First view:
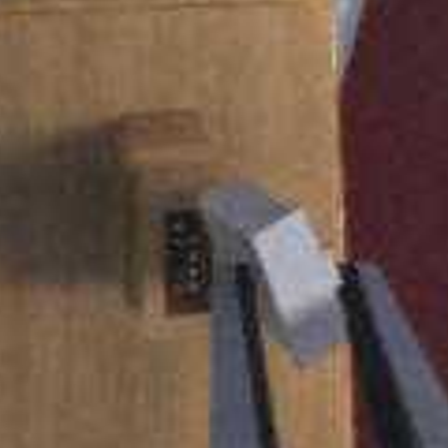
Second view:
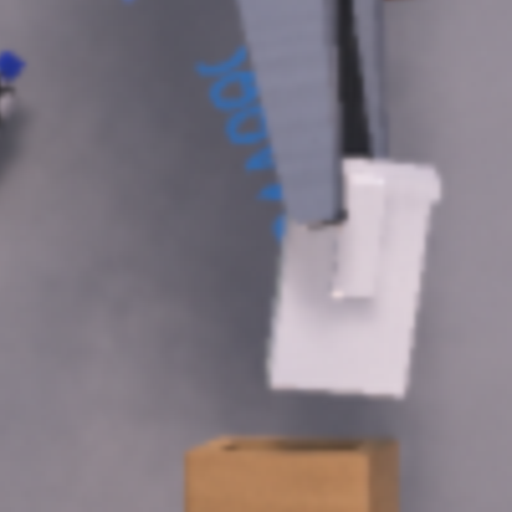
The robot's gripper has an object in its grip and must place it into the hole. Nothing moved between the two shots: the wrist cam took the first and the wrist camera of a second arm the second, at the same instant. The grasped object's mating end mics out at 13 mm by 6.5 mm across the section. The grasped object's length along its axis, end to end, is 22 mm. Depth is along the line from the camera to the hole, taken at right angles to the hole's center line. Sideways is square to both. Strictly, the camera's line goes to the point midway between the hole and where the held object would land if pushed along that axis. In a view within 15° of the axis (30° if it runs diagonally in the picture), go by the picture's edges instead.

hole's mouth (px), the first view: (187, 261)
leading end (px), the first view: (235, 237)
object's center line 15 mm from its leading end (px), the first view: (278, 269)
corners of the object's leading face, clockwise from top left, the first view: (195, 199), (236, 175), (274, 274), (233, 300)
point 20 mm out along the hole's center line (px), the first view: (216, 344)
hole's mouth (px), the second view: (293, 446)
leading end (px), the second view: (334, 384)
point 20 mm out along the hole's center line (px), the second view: (291, 249)
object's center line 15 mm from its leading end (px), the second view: (353, 238)
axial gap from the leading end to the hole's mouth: 7 mm
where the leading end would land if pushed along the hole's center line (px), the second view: (335, 454)
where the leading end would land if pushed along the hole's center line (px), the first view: (224, 214)

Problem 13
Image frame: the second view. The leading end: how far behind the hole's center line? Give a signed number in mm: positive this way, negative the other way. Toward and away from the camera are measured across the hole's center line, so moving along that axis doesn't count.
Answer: -7

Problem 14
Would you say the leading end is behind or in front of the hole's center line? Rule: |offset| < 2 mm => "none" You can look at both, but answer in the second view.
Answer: in front

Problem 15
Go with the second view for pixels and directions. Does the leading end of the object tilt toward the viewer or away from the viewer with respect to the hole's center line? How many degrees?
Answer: 11° away

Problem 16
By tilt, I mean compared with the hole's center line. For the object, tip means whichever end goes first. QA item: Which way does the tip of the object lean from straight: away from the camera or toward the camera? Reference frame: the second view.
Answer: The tip leans 11° away from the camera.

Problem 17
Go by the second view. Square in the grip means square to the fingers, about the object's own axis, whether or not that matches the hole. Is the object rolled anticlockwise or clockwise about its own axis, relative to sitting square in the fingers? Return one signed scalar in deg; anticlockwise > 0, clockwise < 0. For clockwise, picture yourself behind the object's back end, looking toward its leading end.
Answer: 23

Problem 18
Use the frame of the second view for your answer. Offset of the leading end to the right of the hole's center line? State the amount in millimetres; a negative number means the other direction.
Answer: 4

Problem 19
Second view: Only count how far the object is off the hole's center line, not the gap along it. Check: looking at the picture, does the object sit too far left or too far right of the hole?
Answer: Too far right

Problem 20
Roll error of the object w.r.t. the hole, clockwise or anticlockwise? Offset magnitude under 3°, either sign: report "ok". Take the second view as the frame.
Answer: anticlockwise

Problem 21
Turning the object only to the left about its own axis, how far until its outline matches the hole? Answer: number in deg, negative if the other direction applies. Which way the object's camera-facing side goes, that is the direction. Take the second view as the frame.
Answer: 20

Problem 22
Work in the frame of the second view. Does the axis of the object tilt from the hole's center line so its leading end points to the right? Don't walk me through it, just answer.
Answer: no

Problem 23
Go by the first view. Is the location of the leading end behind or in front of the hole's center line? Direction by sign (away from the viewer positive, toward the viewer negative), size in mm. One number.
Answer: -3

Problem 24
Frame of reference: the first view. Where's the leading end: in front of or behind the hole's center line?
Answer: in front

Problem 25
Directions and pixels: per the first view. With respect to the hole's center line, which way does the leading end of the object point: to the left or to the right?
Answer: left

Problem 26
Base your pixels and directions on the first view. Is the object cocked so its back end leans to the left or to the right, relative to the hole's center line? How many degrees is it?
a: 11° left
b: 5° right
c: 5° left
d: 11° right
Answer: d

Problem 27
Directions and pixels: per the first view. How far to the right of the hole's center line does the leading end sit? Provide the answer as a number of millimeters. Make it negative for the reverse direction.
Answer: 7

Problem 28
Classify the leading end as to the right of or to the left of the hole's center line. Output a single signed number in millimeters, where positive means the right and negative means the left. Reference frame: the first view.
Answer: 7
